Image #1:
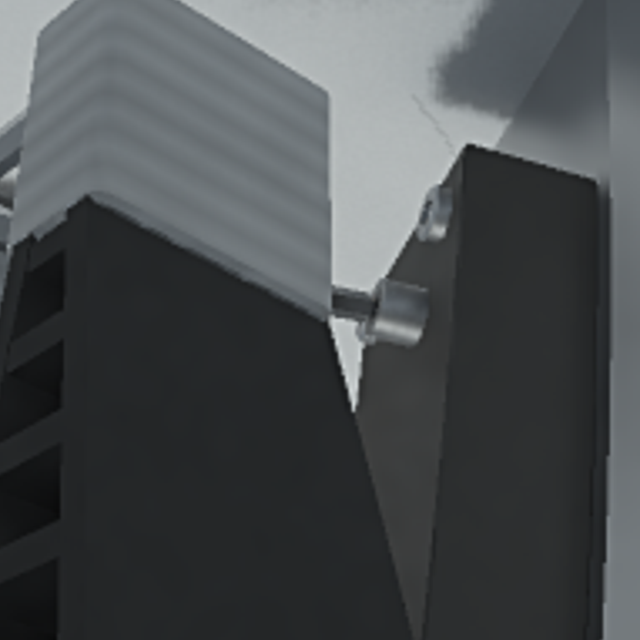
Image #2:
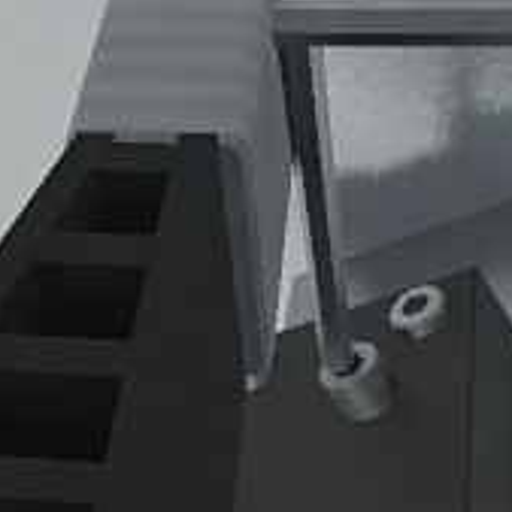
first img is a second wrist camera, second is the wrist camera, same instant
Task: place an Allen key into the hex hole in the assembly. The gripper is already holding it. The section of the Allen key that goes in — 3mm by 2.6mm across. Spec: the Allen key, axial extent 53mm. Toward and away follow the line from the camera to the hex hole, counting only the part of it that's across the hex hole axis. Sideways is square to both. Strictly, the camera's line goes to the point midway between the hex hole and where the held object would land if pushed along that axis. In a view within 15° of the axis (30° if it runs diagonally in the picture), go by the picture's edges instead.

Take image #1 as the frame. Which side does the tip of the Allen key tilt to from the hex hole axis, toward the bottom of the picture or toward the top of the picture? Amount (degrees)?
up, 3°

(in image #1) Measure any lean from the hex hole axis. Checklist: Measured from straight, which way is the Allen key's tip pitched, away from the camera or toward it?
The tip is pitched 34° away from the camera.

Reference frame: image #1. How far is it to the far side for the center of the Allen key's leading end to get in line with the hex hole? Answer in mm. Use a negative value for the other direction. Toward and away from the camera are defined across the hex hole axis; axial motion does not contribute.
-1

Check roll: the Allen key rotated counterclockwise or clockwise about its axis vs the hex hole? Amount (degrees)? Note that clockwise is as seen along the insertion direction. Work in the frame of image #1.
Hard to tell from this view: probably between 20° clockwise and 12° counterclockwise. I'd look again from closer, or from another side.
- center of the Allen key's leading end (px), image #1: (364, 307)
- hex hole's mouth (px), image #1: (374, 306)
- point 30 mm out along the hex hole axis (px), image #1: (80, 224)
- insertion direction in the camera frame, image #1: [0.96, 0.27, 0.00]
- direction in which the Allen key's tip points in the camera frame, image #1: [0.79, 0.23, 0.56]
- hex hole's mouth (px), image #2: (347, 364)
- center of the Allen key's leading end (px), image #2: (337, 360)
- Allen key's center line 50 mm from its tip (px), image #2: (298, 36)
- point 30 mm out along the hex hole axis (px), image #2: (179, 121)
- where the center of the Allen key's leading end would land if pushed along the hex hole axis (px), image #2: (341, 366)
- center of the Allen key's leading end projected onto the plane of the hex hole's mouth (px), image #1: (372, 309)

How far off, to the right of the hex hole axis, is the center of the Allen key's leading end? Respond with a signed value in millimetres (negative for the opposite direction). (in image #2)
-1
